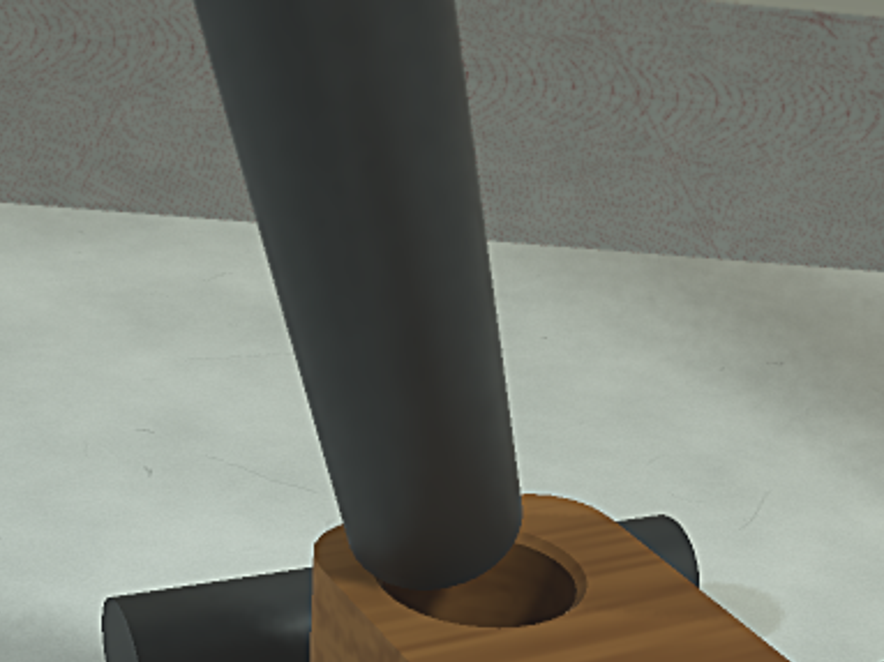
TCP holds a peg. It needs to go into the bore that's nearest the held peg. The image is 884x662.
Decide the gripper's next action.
Swing the peg's top 11° right and 25° away from the camera, pivoting on its leading end. Move the peg 7.8 mm right and 2.0 mm toward the camera. Then guide it straight in.
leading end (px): (434, 518)
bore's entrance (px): (480, 573)
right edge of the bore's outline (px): (577, 582)
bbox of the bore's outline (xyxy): [382, 527, 577, 622]
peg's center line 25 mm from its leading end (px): (409, 399)
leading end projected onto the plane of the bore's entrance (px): (430, 562)
